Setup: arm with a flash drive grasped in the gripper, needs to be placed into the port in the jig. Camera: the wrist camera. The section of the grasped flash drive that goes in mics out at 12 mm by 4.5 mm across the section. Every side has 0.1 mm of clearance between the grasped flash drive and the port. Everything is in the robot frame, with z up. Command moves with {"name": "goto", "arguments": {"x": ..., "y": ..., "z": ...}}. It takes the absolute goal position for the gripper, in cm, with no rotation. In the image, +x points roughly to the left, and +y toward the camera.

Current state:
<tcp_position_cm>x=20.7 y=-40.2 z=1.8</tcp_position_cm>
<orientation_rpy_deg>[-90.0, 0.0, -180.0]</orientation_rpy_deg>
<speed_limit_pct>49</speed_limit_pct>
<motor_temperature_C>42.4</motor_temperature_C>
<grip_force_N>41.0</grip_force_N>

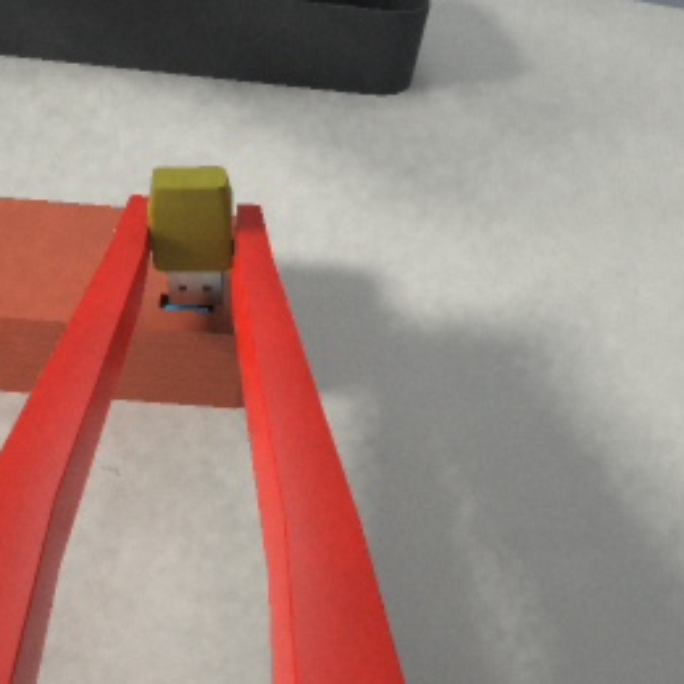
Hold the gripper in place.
{"name": "goto", "arguments": {"x": 20.7, "y": -40.2, "z": 1.8}}
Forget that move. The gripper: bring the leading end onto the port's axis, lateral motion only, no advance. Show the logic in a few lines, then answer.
Now at x=20.7 y=-40.2 z=1.8
Move by x=0.2 y=0.1 z=0.0
x: 20.7 + 0.2 = 20.9
y: -40.2 + 0.1 = -40.1
z: 1.8 + 0.0 = 1.8
Answer: {"name": "goto", "arguments": {"x": 20.9, "y": -40.1, "z": 1.8}}
